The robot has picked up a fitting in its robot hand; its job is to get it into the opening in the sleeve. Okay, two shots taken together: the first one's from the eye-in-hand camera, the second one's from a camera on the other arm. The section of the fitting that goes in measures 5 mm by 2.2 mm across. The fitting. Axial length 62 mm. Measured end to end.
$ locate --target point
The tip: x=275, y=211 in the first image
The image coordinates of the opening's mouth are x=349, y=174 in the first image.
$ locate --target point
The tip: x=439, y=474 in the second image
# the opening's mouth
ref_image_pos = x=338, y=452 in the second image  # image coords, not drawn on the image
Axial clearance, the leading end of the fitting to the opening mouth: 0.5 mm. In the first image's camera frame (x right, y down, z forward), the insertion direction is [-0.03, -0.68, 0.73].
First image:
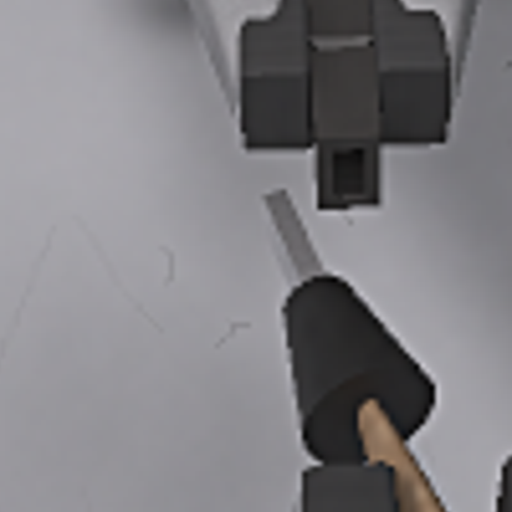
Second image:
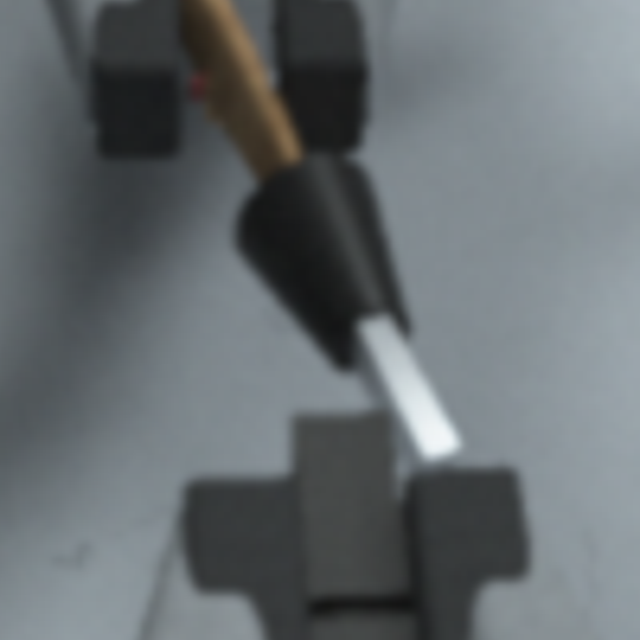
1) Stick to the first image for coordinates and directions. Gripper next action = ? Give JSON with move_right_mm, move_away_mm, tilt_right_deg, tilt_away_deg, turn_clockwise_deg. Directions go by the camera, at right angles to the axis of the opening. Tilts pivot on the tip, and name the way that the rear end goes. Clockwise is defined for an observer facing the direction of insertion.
{"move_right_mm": 6.7, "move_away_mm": -3.8, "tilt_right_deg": -17, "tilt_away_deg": 0, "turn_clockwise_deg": 0}
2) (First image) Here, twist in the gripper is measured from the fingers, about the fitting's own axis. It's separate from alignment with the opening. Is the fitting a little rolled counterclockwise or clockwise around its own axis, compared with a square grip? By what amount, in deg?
Can't tell exactly from this view: somewhere between 21 degrees clockwise and 8 degrees counterclockwise. A closer look or another angle would help.
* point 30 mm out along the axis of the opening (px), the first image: x=369, y=459
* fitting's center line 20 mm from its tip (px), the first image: x=351, y=378
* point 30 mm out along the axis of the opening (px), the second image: x=306, y=116
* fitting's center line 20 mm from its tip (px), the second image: x=325, y=256
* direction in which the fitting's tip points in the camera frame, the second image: [0.31, 0.63, -0.71]
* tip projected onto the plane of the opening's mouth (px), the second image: x=439, y=480
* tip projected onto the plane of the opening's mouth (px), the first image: x=275, y=207
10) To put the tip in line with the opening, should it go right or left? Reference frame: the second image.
left
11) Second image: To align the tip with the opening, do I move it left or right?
left
